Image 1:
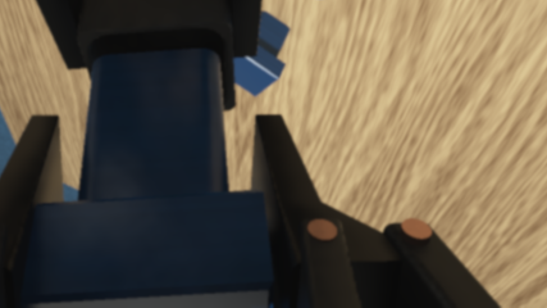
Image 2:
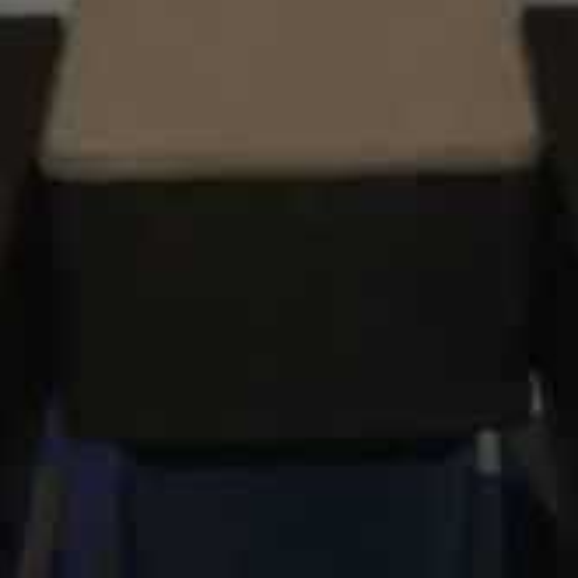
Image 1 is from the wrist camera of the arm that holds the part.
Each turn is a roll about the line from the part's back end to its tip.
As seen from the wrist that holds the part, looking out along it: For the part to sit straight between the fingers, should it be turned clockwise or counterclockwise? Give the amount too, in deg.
7 degrees clockwise
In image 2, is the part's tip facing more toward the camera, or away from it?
toward
